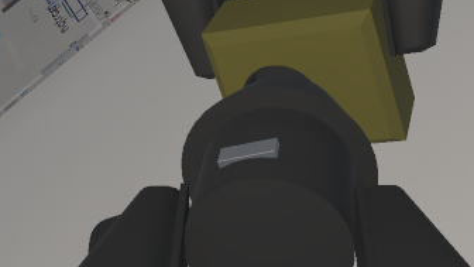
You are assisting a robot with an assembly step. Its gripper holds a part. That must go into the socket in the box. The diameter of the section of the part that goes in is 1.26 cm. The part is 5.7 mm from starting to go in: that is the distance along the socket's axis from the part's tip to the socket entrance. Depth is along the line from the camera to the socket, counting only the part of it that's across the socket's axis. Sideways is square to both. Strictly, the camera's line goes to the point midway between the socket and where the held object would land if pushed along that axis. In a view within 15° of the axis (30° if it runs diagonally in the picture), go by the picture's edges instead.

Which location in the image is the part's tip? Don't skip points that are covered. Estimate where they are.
(288, 99)

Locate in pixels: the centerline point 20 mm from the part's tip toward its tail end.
(278, 174)

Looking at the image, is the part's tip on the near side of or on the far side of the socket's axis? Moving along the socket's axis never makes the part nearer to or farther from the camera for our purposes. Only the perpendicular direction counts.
near side

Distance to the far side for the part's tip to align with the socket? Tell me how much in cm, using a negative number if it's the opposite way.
0.51

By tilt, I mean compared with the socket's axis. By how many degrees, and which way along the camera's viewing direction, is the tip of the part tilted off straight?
3° away from the camera

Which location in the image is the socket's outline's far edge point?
(268, 129)

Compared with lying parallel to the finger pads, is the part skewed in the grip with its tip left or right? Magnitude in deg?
6 degrees right

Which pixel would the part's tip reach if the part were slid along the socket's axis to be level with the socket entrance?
(296, 81)

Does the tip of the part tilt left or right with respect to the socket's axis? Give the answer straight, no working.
left

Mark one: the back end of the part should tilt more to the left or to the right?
left

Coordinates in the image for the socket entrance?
(281, 101)
